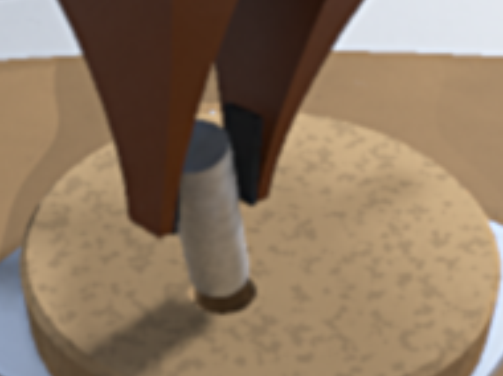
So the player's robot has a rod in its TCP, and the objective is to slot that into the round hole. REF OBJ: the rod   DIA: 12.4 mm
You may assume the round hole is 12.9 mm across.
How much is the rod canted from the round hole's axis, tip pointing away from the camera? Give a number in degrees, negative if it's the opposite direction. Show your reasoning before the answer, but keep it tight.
If it were straight, the rod would be seen about 50° from end-on
It's seen about 34° from end-on
Its back end leans 50 - 34 = 16° closer to the camera, so its tip points farther from the camera
=> 16
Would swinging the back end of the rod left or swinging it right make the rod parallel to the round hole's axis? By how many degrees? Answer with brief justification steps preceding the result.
Tip at (219, 271)
30 mm back along its center line: (200, 180)
If it were straight, that would be at (217, 148)
The difference has a component of 17.1 px left
At about 5.48 px/mm, that's 17.1 / 5.48 = 3.1 mm
Its back end leans asin(3.1 / 30) = 6° that way, so its tip points right
=> Right, 6°
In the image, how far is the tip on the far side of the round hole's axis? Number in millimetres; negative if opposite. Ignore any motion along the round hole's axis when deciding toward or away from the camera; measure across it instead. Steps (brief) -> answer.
Tip at (219, 271), round hole at (223, 291)
Gap along the axis ≈ 6.8 mm
Pushed straight in, it lands at (219, 296)
Its miss has a component of 4.3 px closer to the camera
Scale that way ≈ 3.13 px/mm
Offset = 4.3 / 3.13 = 1.4 mm
=> -1.4
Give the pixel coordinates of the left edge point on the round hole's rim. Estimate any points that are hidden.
(192, 292)
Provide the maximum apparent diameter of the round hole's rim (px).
61 px
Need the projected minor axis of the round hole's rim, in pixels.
40 px
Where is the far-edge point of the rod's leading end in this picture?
(218, 246)
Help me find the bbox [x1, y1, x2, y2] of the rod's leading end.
[189, 246, 249, 296]
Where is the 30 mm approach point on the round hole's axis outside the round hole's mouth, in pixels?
(222, 174)
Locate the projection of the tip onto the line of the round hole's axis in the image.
(223, 267)
